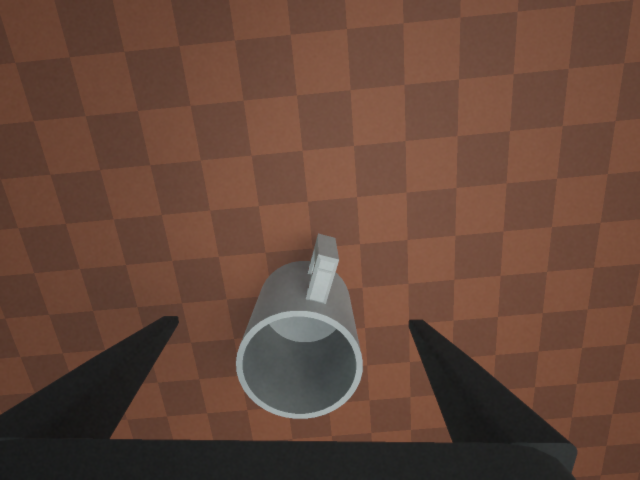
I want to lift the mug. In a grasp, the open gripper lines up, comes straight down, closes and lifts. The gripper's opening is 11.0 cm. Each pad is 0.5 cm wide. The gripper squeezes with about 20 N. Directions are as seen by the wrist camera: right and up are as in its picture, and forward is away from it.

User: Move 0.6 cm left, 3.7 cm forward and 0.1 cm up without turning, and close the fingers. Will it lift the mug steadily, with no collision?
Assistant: Yes

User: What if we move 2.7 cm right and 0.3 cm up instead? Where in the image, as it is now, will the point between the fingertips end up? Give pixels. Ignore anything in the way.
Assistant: (350, 314)

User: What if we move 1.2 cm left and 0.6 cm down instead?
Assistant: (268, 334)

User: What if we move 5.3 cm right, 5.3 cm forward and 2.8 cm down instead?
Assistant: (383, 345)

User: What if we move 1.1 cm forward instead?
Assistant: (295, 316)
